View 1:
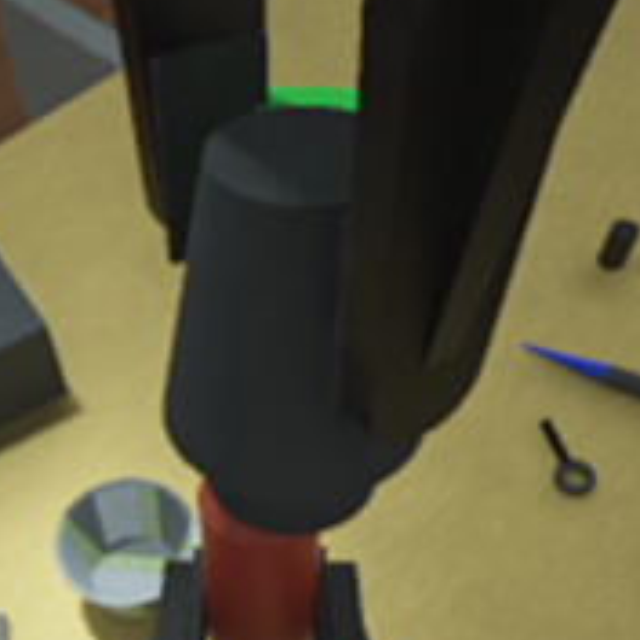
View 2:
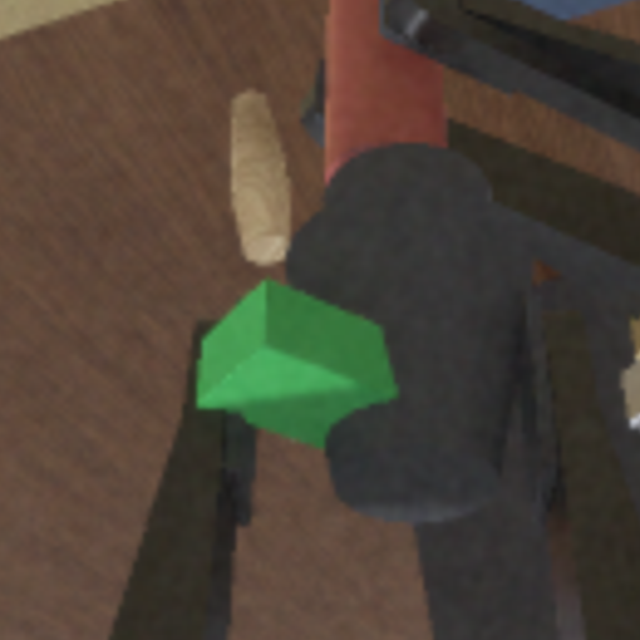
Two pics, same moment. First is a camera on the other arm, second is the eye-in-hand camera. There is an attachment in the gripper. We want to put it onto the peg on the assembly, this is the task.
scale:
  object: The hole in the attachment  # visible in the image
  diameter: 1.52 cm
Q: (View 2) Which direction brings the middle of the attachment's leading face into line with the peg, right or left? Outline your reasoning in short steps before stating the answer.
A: Leading end at (406,200), peg at (386,198)
Gap along the axis ≈ 2.6 mm
Pushed straight on, it lands at (406,182)
Its miss has a component of 20.2 px right
Scale that way ≈ 9.08 px/mm
Offset = 20.2 / 9.08 = 2.2 mm
So: left
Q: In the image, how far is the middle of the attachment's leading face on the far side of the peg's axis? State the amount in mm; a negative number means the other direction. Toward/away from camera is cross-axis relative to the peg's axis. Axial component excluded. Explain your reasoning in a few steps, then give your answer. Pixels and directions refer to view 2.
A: View 2: leading end at (406,200), peg at (386,198)
View 1: leading end at (291,471), peg at (260,483)
Let g be the gap along the axis, d the offset away from view 2's camera, and s the offset to the right in view 2
s ≈ 2.2 mm
In view 2 it looks 0.3 mm out along the axis: 0.74 g + 0.67 d - 0.01 s = 0.3
In view 1 it looks 1.3 mm out along the axis: 0.67 g - 0.4 d - 0.62 s = 1.3
Solving: g = 2.6 mm, d = -2.4 mm
So: -2.4
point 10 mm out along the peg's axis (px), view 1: (260,416)
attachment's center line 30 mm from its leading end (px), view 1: (303,207)
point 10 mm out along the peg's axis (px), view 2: (387,268)
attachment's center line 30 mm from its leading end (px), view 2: (414,442)
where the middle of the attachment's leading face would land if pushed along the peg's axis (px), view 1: (290,487)
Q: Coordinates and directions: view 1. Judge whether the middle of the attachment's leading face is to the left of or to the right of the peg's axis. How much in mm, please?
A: right, 3.2 mm
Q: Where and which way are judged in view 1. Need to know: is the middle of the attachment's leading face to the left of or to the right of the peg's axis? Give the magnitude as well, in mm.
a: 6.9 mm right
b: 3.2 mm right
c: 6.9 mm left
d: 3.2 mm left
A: b
